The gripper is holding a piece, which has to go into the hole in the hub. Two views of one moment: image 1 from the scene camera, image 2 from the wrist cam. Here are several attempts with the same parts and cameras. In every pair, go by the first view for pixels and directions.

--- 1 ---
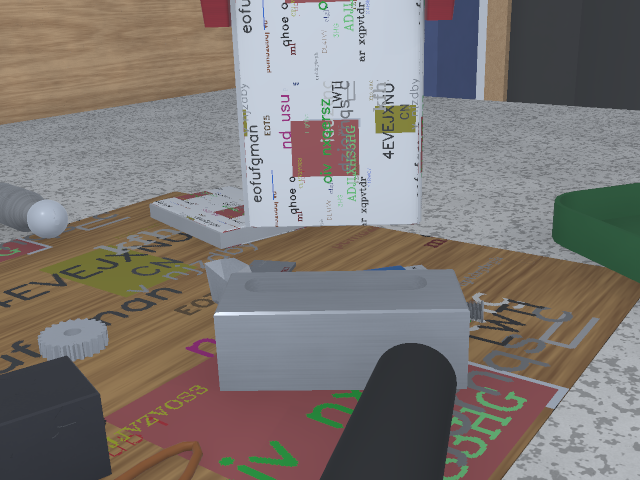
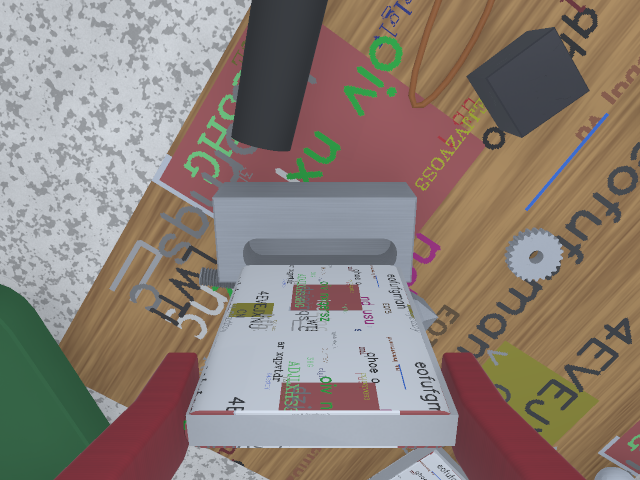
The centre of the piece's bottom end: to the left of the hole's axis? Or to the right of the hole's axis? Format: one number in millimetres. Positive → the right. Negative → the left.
0.0
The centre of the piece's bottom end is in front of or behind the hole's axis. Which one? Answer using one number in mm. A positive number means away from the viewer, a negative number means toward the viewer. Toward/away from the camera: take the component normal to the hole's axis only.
0.0

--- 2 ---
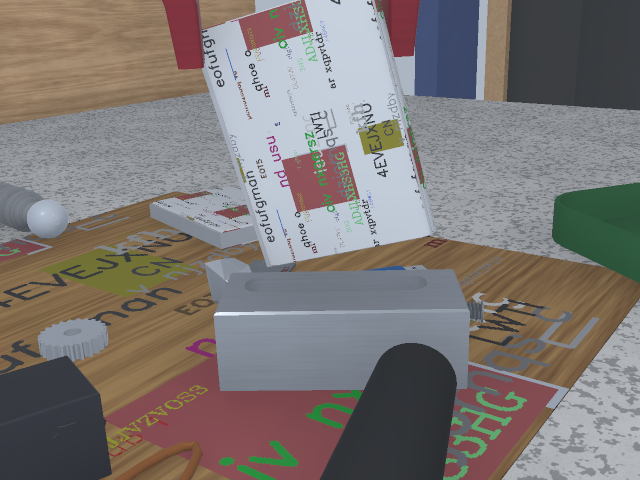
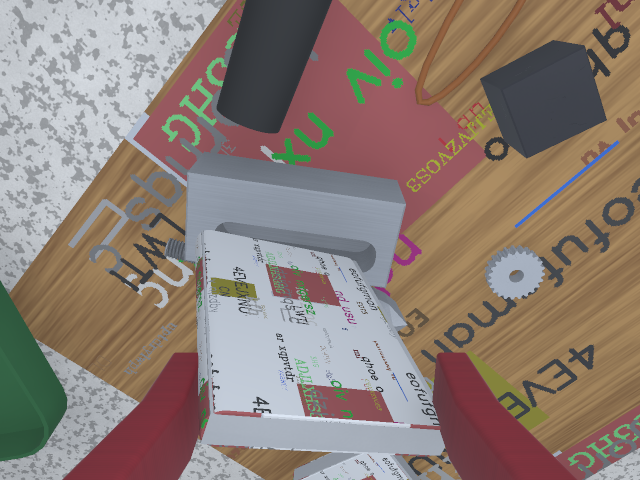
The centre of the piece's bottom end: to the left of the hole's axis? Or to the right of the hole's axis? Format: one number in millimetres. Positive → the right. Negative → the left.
6.3
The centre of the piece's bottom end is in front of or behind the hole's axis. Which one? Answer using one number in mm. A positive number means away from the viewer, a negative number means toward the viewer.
-3.8

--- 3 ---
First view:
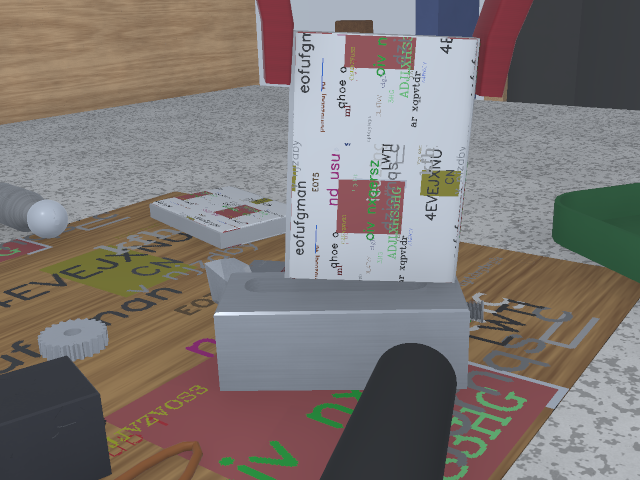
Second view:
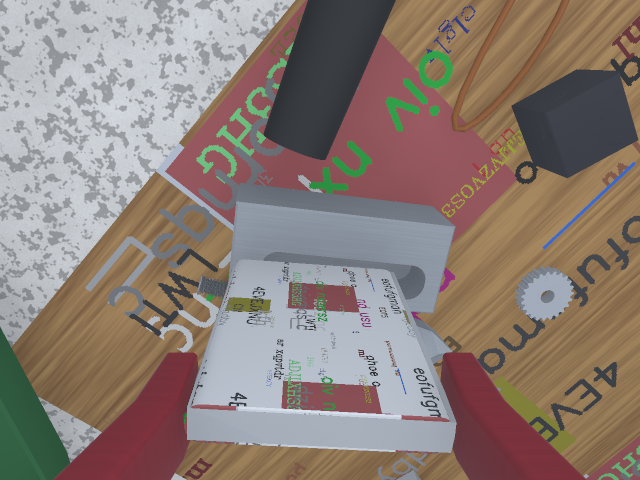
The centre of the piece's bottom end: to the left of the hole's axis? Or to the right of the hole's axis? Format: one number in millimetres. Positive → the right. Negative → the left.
13.7

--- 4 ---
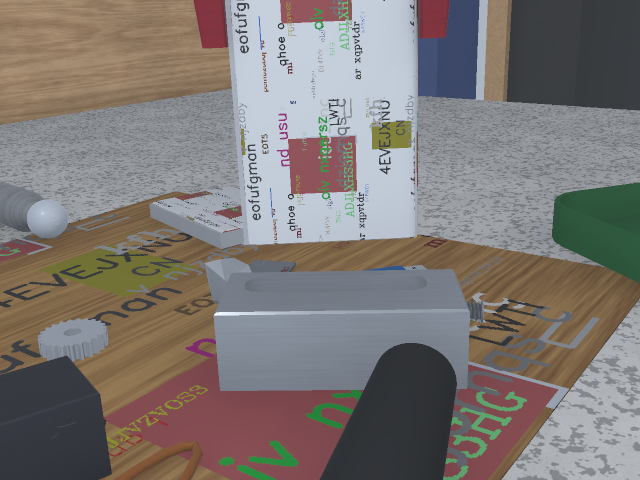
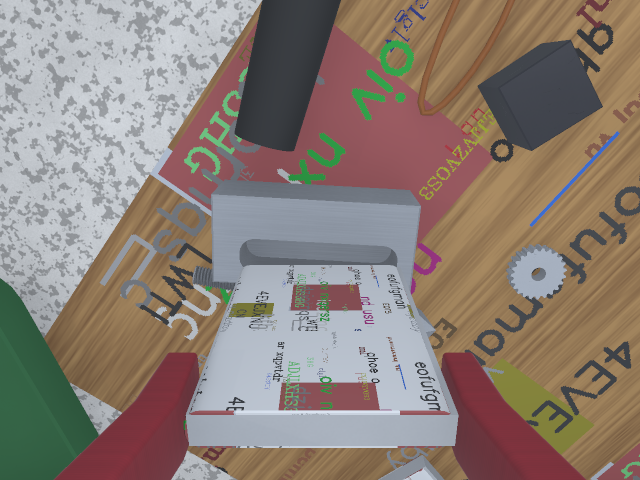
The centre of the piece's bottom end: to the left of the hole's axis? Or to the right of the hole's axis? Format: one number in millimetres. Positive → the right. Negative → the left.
-1.0
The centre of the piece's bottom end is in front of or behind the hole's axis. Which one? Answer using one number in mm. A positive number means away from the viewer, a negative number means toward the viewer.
0.7

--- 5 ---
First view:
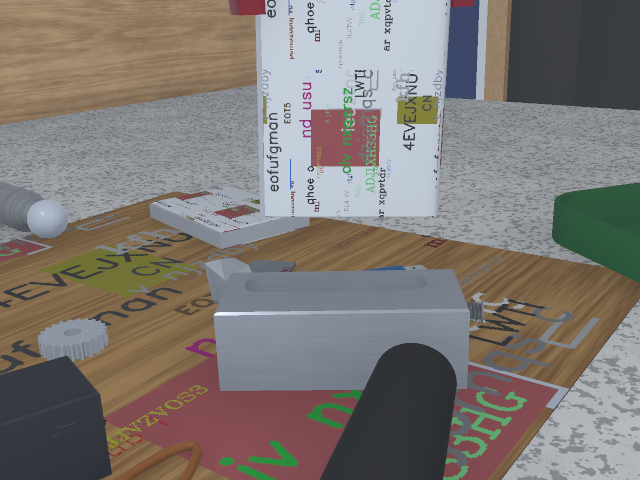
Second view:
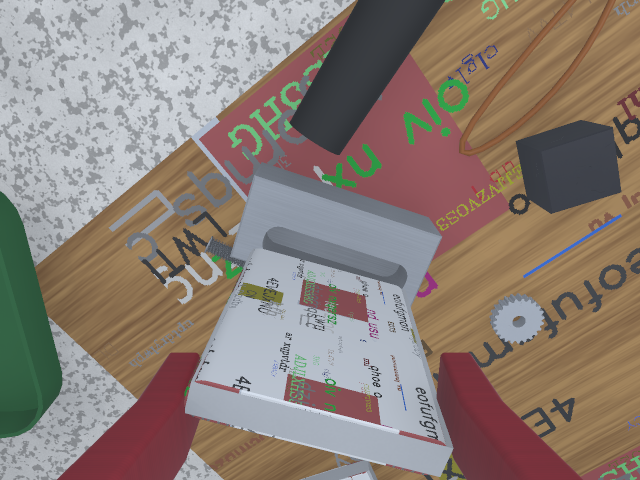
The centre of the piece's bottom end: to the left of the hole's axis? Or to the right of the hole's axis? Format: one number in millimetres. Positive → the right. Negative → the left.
6.0
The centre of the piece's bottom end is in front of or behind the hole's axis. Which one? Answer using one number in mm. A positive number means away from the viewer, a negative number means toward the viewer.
-2.2
